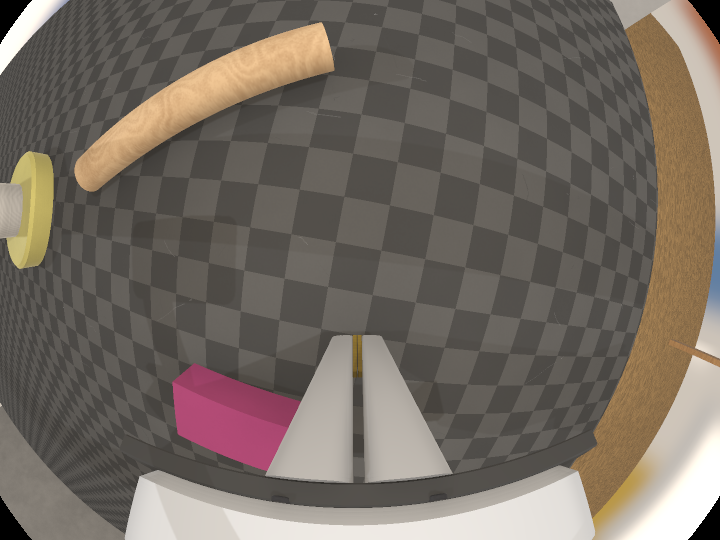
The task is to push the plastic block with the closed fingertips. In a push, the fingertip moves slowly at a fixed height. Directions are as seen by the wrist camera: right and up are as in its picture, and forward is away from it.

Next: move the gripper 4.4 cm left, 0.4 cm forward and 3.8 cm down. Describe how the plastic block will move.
It slides, and turns clockwise by about 20° (seen from above).

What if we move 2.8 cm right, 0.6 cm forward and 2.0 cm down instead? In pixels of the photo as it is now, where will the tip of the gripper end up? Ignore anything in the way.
(426, 378)

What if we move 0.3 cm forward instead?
(357, 336)

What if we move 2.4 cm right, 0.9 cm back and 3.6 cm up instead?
(428, 237)

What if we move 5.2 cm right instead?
(487, 333)
